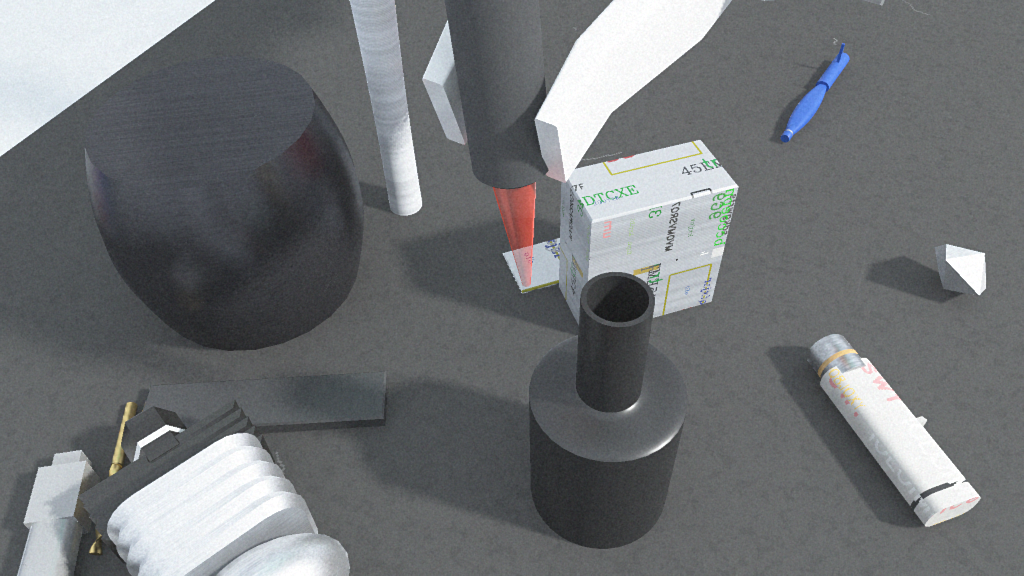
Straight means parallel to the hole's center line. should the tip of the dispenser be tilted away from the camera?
yes
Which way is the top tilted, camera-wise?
Away from the camera.
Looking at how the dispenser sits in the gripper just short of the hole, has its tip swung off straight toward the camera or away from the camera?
Its tip has swung 2.9° toward the camera.
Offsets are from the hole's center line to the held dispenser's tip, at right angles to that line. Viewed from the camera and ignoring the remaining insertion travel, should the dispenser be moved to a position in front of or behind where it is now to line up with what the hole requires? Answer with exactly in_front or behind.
in_front
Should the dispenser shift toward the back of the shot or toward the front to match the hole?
Toward the front
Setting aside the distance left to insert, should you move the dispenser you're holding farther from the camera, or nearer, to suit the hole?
Nearer
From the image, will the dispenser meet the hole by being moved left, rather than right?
No
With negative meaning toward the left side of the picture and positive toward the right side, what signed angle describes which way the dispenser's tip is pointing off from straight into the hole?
+4.5°
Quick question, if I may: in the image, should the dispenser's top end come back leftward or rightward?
It should come back 4.5° rightward.
